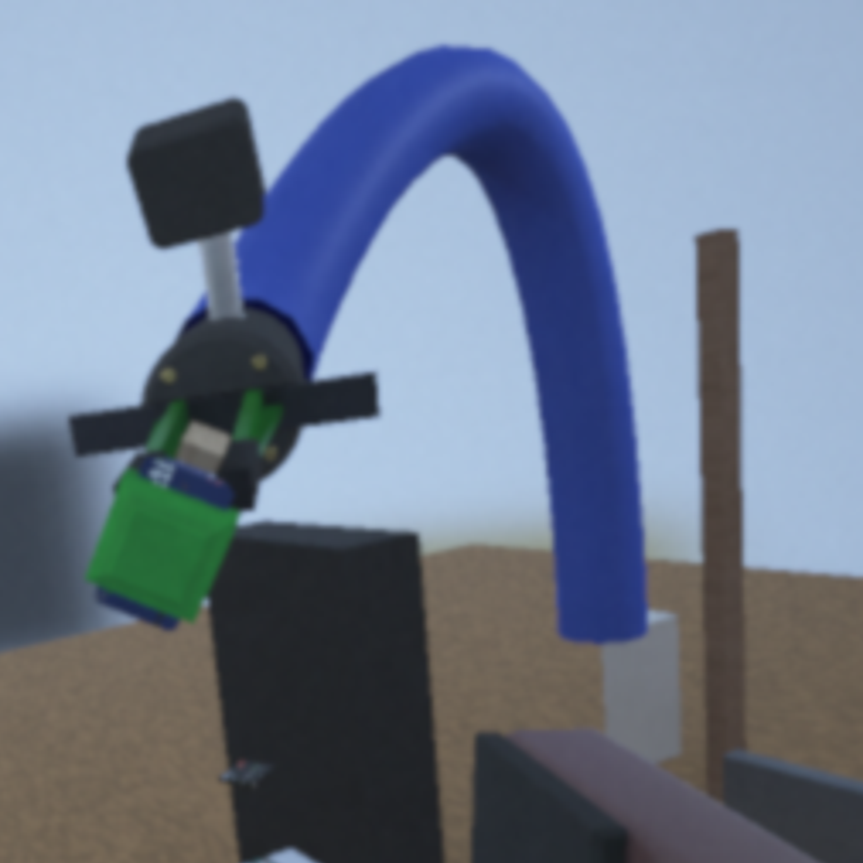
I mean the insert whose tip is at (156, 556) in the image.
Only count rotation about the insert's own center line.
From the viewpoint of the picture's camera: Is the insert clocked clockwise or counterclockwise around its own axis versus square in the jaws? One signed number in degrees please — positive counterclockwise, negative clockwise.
-30
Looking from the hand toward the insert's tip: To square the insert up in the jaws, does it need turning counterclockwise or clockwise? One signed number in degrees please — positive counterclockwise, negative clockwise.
-30
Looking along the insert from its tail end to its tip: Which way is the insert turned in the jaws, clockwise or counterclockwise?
counterclockwise
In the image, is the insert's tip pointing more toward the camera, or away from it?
toward
